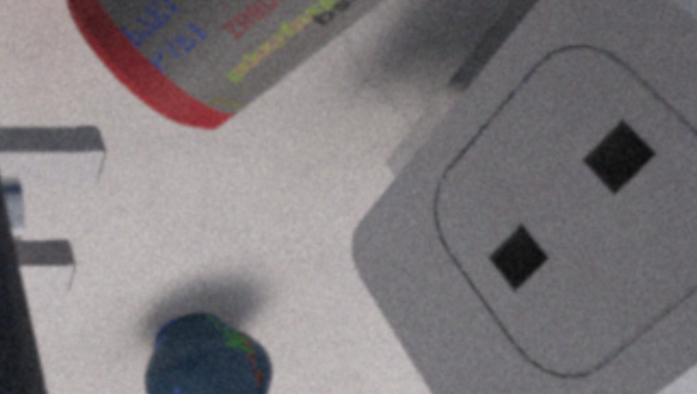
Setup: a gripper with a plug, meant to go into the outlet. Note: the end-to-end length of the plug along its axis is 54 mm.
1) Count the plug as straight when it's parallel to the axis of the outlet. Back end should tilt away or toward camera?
toward
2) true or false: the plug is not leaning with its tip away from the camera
true
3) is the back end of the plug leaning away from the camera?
yes
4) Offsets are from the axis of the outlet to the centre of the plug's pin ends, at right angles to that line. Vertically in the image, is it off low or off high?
Low
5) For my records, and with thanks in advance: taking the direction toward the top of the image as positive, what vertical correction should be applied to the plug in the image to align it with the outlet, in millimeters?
+2.4 mm
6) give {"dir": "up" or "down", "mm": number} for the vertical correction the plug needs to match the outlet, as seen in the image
{"dir": "up", "mm": 2.4}
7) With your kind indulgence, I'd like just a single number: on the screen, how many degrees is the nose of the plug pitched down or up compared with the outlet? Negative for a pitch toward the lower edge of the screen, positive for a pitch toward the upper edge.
+2.0°
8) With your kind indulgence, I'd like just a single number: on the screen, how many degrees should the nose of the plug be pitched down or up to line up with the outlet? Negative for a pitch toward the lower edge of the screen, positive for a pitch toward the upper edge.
-2.0°
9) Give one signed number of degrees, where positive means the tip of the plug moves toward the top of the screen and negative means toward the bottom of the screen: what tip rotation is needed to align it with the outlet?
-2.0
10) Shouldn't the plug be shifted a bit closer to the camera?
Yes
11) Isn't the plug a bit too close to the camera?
No
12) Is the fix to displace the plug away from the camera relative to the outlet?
No
